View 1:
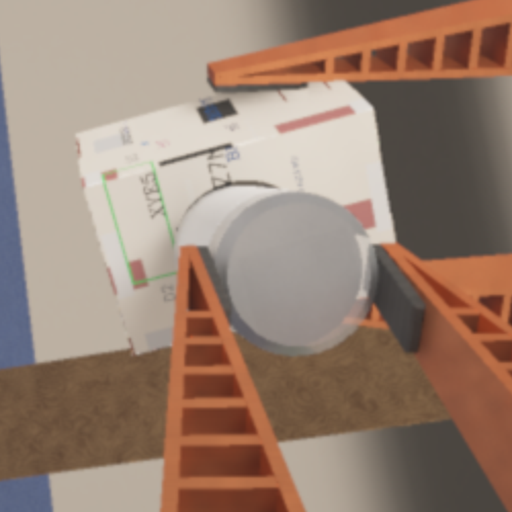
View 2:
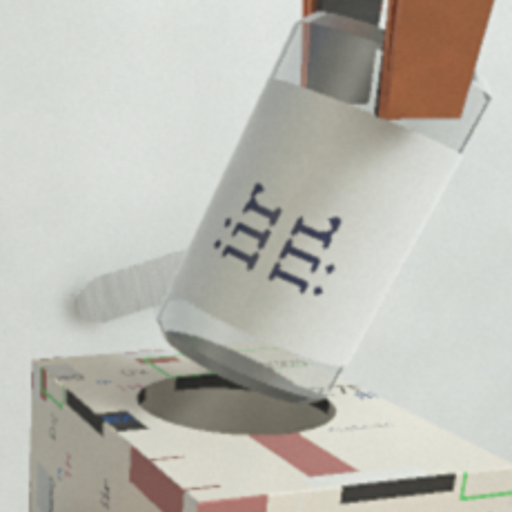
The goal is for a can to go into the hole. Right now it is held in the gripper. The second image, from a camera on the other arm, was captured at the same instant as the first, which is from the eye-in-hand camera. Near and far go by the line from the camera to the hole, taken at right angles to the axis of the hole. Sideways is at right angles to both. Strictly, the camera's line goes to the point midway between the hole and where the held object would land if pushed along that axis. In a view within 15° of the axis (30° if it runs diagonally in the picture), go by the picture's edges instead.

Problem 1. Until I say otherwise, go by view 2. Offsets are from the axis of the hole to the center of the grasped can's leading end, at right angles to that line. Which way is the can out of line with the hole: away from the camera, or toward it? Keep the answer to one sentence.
It is out of line away from the camera.
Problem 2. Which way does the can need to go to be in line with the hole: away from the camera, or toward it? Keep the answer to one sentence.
It needs to go toward the camera.
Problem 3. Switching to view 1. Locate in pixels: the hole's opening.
(241, 240)
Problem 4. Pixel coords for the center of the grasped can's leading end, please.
(237, 250)
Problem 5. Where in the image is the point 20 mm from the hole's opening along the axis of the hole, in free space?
(261, 283)
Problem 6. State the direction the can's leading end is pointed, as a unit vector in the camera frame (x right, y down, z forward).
[-0.01, -0.01, 1.00]
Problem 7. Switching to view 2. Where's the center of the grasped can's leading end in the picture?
(235, 366)
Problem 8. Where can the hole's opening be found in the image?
(234, 402)
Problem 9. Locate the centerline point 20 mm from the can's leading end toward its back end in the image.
(298, 244)
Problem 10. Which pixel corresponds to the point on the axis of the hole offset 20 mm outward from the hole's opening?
(246, 272)
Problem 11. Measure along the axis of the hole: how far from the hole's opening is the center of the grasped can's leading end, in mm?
5.2 mm
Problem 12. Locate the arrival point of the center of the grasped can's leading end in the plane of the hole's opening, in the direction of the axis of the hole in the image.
(232, 398)
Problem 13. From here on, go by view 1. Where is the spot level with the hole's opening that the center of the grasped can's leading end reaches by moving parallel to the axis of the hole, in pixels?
(232, 239)
